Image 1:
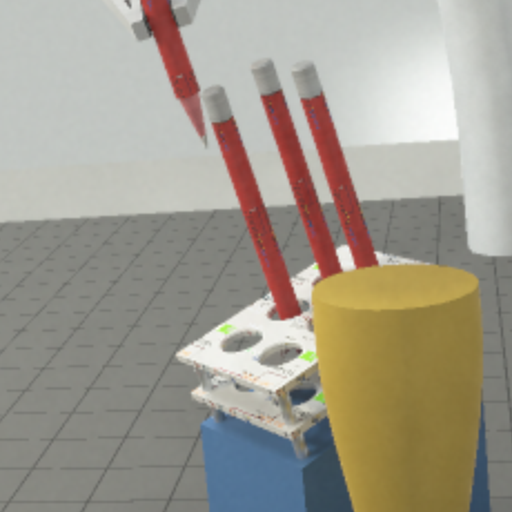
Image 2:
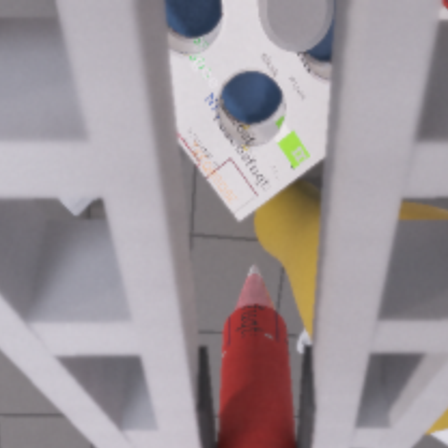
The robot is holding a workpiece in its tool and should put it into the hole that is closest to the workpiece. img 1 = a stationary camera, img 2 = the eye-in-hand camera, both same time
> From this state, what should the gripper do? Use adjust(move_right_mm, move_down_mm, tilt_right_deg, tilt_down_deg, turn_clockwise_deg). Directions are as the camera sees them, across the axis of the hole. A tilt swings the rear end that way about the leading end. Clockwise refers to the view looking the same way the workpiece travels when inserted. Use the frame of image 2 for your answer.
adjust(0.1, -1.2, 0, 0, 0)
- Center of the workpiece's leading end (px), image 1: [207, 148]
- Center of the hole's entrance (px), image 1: [280, 353]
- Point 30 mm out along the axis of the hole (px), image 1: [256, 284]
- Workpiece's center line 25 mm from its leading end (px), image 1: [185, 85]
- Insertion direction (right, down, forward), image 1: [0.34, 0.89, 0.31]
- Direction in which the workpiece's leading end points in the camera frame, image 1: [0.34, 0.89, 0.31]
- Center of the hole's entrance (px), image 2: [252, 110]
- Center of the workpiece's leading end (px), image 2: [254, 267]
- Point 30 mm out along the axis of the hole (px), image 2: [252, 148]
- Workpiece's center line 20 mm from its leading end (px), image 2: [255, 327]
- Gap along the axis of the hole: 87.3 mm
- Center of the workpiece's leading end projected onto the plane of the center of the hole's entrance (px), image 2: [252, 115]
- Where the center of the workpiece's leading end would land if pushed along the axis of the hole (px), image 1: [280, 354]
